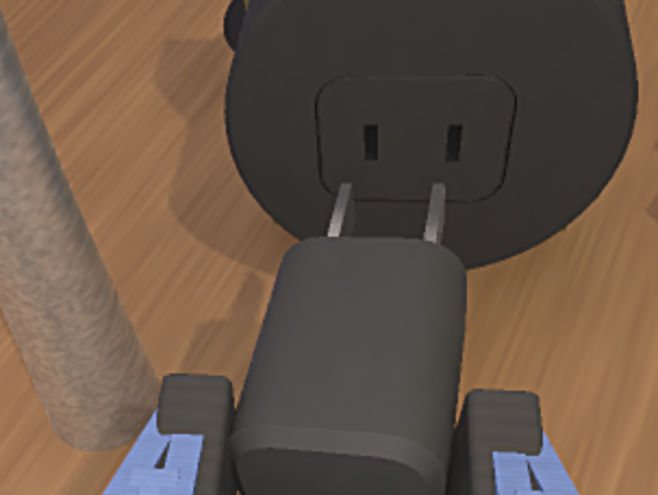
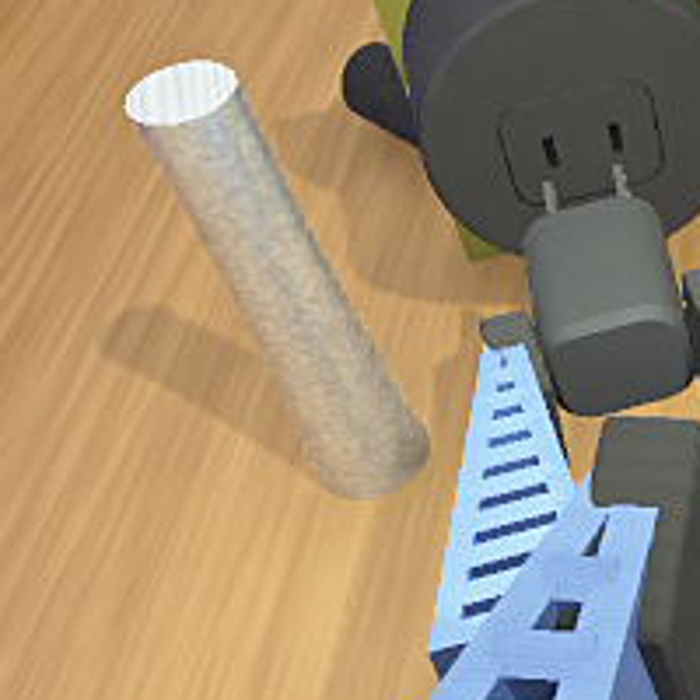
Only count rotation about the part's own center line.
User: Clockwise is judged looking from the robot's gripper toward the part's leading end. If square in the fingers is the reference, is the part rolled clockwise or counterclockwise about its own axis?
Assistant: counterclockwise

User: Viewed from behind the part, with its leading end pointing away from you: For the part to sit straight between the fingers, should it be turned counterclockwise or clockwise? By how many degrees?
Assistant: clockwise, 8°

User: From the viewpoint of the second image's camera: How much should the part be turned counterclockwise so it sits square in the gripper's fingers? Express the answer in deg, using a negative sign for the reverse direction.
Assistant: -8

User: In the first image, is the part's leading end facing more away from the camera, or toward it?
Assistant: away
